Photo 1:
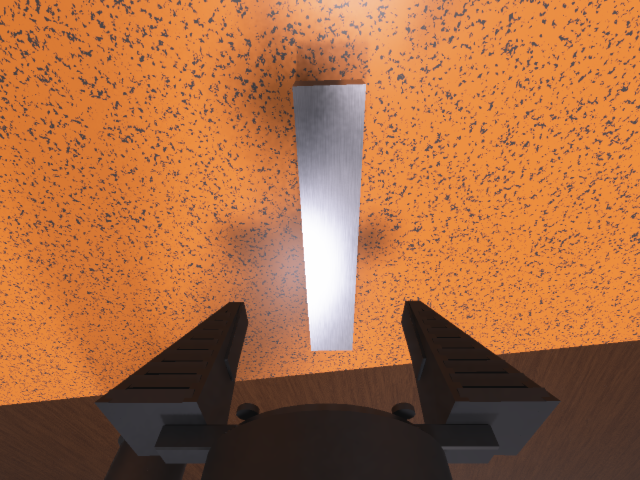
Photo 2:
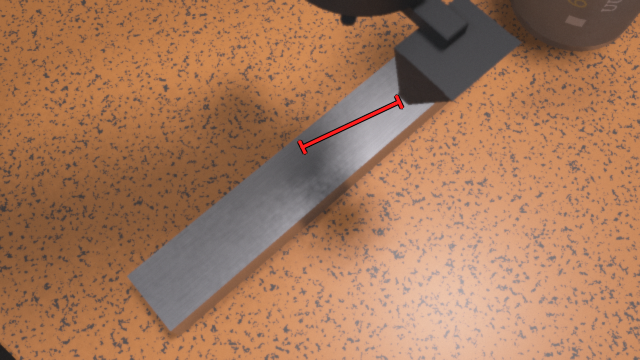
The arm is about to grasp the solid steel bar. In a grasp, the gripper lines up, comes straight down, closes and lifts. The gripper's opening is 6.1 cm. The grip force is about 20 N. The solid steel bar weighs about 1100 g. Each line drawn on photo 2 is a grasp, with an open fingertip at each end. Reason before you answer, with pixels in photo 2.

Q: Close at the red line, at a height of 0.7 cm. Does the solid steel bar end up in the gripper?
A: Open fingertips: (302, 147) and (399, 101)
Way in: a finger hits the solid steel bar at (398, 82).
Answer: No
